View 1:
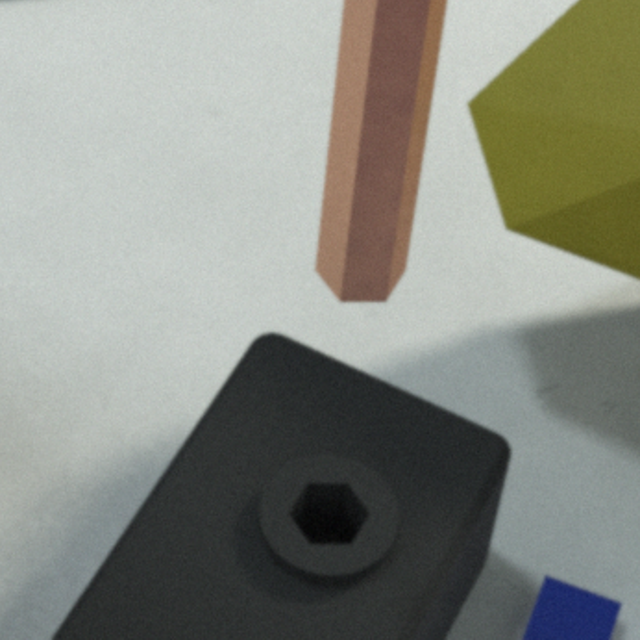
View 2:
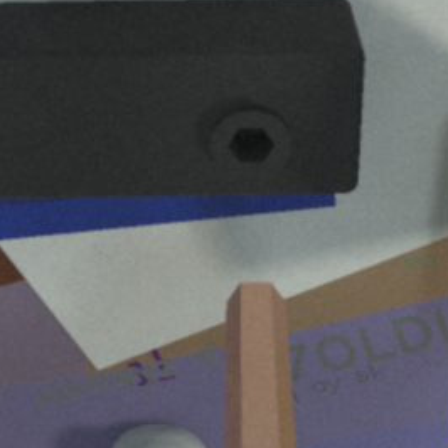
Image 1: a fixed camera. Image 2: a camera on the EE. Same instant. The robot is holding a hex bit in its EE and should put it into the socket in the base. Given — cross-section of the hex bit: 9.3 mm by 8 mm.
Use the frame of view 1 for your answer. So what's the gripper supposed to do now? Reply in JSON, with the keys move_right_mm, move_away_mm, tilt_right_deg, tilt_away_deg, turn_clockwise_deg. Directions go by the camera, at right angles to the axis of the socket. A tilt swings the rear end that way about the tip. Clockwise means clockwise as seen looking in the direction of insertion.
{"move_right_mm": 0.1, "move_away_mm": 0.0, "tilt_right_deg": 0, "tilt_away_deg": 0, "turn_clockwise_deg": 0}
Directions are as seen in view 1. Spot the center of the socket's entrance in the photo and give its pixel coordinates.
[329, 513]
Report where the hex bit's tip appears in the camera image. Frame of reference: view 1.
[360, 273]
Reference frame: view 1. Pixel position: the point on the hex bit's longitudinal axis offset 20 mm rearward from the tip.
[377, 142]
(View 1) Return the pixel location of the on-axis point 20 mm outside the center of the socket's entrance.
[342, 413]
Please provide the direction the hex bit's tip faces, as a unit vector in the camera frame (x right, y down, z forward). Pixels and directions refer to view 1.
[-0.07, 0.68, 0.73]
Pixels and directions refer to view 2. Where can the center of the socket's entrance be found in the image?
[251, 145]
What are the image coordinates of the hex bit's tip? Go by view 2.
[255, 299]
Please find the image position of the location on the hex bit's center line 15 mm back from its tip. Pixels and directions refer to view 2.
[257, 372]
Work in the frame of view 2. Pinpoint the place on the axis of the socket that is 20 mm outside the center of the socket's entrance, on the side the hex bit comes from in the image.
[252, 205]
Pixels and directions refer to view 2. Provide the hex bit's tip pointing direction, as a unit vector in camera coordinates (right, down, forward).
[0.01, -0.46, 0.89]
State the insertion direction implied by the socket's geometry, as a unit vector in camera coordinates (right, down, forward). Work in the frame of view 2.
[0.01, -0.46, 0.89]
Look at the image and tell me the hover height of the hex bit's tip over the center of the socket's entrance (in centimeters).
4.45
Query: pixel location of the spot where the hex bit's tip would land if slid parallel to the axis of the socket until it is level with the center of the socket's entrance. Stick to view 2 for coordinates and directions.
[251, 145]
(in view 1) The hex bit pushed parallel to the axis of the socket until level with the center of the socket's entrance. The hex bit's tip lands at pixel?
[328, 513]
